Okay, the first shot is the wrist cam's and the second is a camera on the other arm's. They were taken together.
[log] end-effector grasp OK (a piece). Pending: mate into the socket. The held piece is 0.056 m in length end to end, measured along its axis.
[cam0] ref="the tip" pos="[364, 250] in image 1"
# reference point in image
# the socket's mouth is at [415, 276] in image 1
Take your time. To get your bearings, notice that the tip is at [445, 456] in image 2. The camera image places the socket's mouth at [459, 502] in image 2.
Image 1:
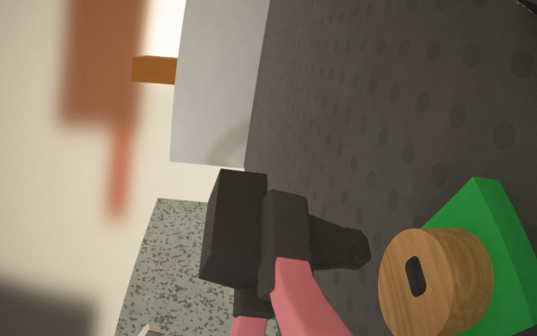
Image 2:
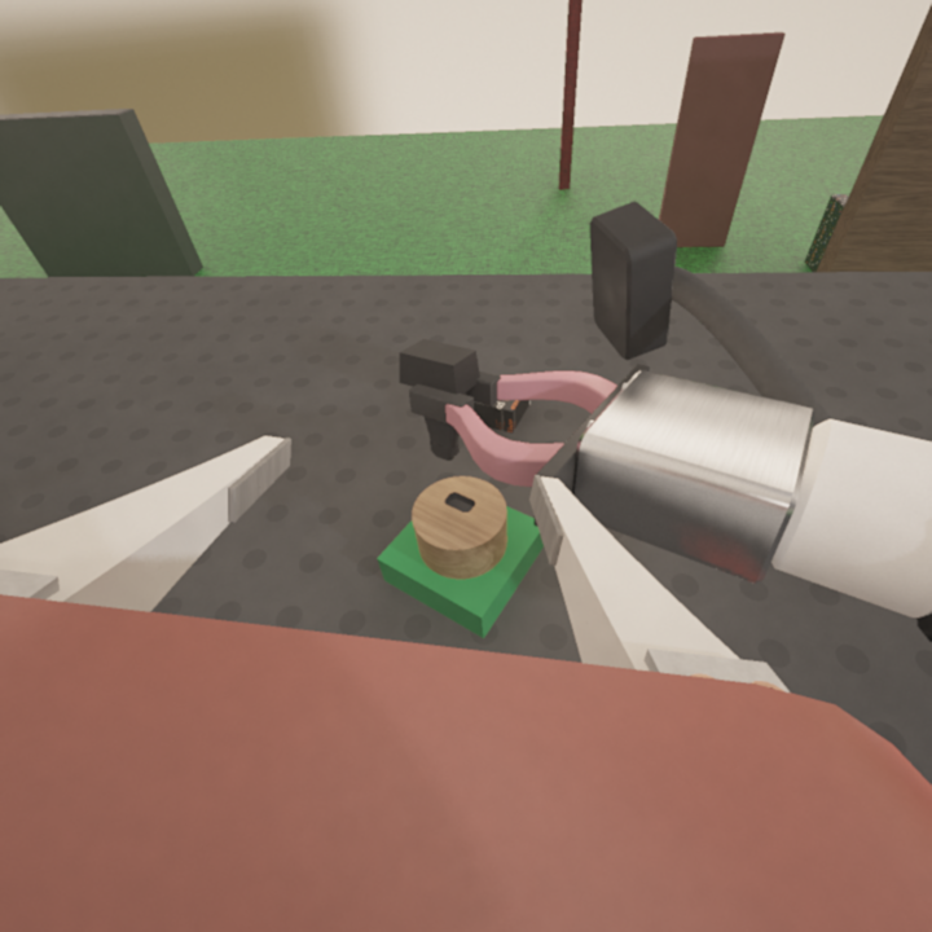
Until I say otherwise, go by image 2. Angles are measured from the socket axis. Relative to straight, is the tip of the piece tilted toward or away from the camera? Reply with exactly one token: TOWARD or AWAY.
TOWARD
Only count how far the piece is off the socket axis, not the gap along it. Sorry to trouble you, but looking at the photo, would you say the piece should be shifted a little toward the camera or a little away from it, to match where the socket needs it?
toward
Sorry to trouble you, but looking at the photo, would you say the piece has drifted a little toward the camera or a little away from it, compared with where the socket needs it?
away
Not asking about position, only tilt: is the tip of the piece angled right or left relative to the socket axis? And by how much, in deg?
3 deg left
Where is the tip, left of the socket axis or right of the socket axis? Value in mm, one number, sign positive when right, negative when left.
-4.4
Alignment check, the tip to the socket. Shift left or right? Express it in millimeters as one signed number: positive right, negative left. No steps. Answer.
4.4
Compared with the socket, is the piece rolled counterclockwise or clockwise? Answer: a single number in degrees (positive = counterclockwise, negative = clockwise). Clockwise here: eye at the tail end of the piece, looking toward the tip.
2
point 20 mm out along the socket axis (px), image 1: [374, 280]
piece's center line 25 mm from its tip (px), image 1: [303, 241]
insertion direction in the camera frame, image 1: [0.98, 0.09, 0.20]
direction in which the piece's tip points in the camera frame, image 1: [0.93, 0.24, 0.27]
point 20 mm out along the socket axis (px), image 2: [456, 475]
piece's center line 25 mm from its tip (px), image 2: [442, 412]
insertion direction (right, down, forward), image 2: [0.05, 0.71, 0.70]
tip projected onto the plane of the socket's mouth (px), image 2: [449, 488]
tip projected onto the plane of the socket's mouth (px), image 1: [415, 248]
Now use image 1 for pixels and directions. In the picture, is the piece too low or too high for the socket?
It's too high in the picture.
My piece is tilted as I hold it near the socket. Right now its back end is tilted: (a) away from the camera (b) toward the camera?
b
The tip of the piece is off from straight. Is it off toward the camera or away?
away
